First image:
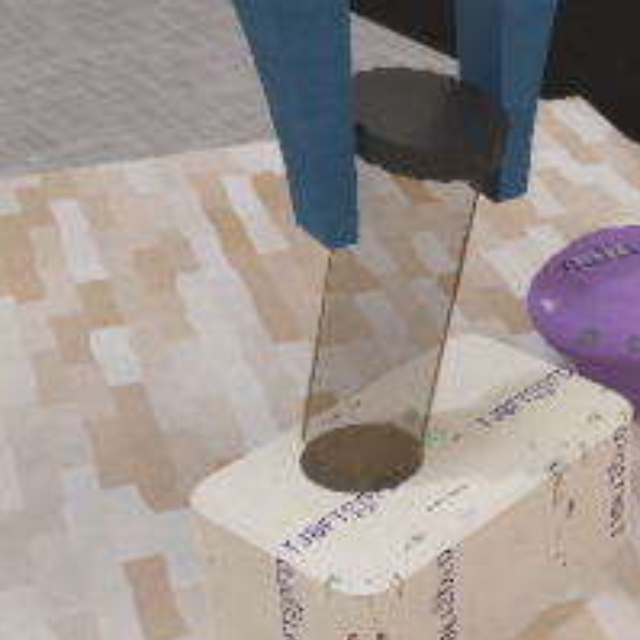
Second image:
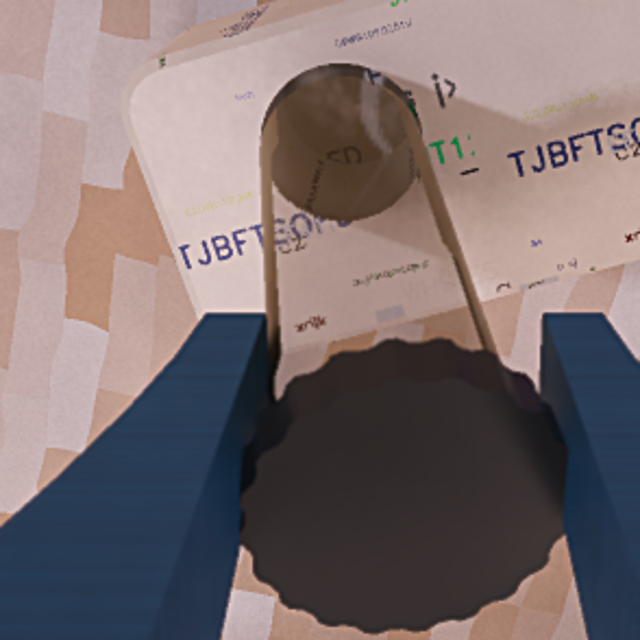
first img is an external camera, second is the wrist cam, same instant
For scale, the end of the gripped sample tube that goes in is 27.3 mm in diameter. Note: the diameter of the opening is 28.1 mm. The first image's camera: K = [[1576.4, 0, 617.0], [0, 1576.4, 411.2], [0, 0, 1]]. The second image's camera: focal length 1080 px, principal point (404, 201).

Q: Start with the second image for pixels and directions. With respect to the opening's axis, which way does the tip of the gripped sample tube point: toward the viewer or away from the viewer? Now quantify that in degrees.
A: toward, 9°
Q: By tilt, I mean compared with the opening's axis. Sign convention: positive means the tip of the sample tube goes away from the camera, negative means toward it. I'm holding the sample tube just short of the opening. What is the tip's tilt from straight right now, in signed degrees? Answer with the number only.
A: -9
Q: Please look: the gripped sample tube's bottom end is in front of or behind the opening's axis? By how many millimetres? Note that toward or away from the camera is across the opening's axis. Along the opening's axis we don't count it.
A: 0.0 mm
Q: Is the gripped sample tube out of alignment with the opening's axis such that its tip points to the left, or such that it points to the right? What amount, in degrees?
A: left, 10°
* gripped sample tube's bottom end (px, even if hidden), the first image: (361, 442)
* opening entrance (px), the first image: (362, 457)
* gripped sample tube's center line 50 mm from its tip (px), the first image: (396, 257)
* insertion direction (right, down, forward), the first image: [-0.02, 0.84, 0.54]
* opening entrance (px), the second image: (342, 144)
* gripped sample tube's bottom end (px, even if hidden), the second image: (340, 150)
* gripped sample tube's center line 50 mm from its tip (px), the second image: (372, 318)
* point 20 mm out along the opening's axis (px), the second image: (334, 177)
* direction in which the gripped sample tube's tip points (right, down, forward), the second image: [-0.13, -0.47, 0.87]
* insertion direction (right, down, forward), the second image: [0.00, -0.30, 0.95]
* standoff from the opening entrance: 4.0 mm
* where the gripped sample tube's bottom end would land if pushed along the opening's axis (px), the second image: (342, 144)
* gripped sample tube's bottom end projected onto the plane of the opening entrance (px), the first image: (362, 457)
